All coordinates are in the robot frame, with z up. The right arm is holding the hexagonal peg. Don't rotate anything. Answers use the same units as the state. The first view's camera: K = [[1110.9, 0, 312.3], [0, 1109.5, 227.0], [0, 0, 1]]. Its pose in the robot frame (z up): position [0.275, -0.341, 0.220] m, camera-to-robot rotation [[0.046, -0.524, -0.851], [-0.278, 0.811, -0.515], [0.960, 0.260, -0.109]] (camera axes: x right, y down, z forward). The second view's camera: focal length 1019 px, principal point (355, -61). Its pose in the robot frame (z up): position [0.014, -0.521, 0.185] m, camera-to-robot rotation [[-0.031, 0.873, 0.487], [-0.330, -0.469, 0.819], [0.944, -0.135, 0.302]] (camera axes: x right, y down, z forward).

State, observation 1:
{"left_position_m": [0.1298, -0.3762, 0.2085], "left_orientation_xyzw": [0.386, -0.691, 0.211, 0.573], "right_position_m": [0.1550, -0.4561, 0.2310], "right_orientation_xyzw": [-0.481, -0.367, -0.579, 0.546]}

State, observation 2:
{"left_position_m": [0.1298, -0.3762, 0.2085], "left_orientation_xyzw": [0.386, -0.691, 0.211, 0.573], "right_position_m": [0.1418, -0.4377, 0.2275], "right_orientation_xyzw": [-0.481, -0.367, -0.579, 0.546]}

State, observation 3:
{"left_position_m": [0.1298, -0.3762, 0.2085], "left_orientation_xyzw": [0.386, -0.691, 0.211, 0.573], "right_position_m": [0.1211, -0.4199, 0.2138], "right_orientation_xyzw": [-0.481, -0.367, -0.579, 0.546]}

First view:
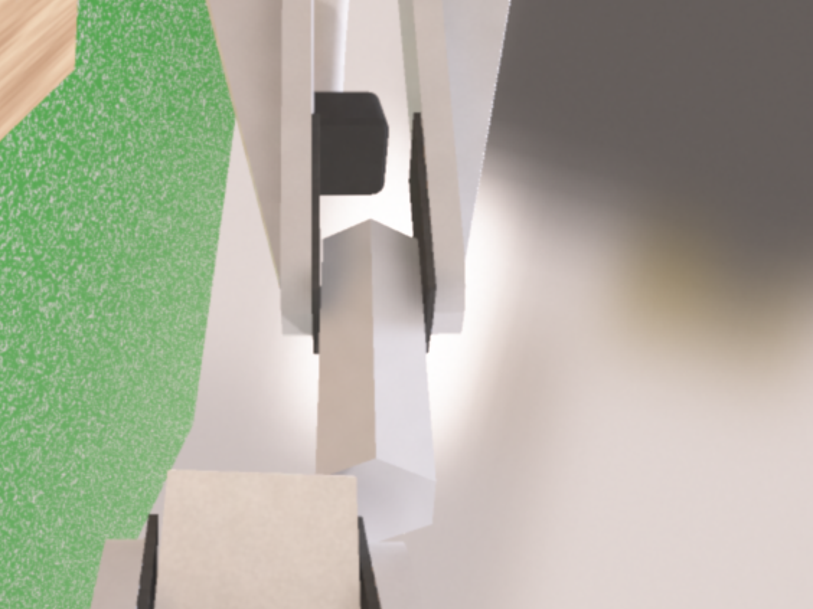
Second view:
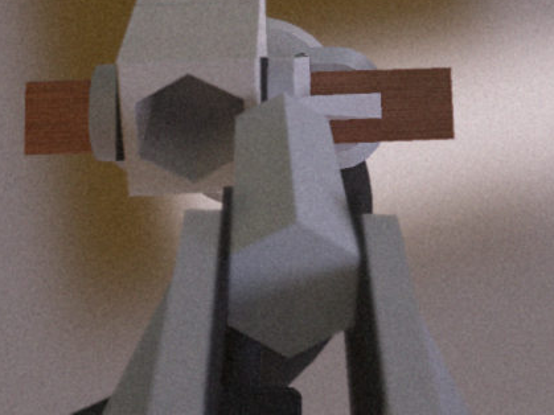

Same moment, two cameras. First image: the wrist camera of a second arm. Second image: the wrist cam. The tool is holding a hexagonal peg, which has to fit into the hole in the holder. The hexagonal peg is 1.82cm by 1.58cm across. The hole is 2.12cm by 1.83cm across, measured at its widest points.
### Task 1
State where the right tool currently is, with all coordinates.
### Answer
[0.1211, -0.4199, 0.2138]
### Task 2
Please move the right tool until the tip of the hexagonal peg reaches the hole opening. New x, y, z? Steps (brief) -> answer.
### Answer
Now at [0.1211, -0.4199, 0.2138]
Move by [-0.0016, 0.0062, -0.0142]
x: 0.1211 - 0.0016 = 0.1195
y: -0.4199 + 0.0062 = -0.4137
z: 0.2138 - 0.0142 = 0.1996
Final answer: [0.1195, -0.4137, 0.1996]
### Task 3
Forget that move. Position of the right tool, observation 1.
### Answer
[0.1550, -0.4561, 0.2310]
